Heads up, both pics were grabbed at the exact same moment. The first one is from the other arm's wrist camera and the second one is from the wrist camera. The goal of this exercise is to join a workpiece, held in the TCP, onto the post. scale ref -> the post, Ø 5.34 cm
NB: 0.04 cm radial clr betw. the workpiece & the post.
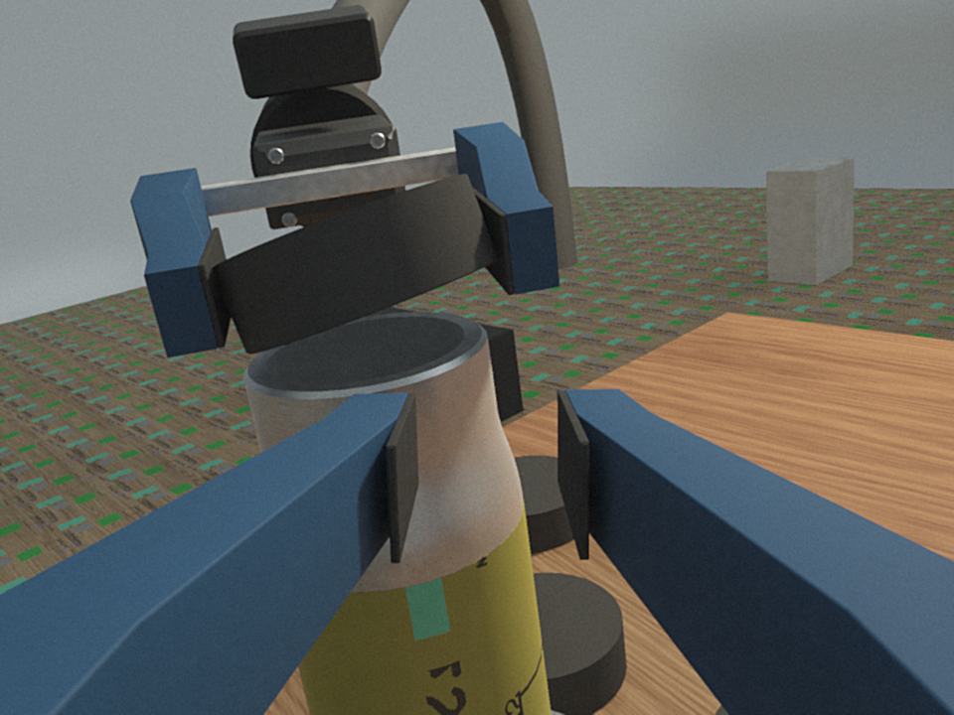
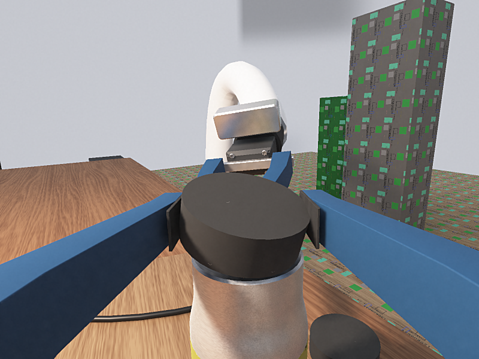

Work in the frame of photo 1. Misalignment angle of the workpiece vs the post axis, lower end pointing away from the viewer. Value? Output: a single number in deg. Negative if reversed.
-11
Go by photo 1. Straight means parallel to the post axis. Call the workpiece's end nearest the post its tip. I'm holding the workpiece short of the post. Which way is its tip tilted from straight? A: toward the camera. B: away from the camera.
A
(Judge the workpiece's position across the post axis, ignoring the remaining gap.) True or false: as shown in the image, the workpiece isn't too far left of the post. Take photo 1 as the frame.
True
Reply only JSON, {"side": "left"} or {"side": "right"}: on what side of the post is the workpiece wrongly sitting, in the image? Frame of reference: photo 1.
{"side": "right"}
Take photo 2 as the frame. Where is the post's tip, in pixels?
(247, 250)
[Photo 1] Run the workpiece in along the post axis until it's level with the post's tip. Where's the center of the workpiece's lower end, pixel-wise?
(381, 343)
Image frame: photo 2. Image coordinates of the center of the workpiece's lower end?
(239, 233)
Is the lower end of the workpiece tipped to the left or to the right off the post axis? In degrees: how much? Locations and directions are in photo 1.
11° right
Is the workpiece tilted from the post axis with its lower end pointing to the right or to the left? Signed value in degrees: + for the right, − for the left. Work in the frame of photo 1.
11
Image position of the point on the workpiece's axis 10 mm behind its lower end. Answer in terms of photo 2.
(243, 216)
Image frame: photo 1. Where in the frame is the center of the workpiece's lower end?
(374, 305)
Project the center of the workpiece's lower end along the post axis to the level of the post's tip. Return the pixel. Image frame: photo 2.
(240, 251)
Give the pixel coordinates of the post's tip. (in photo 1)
(366, 346)
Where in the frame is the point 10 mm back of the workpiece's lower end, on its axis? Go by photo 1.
(357, 261)
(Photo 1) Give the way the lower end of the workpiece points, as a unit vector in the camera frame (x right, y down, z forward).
[0.35, 0.93, 0.15]
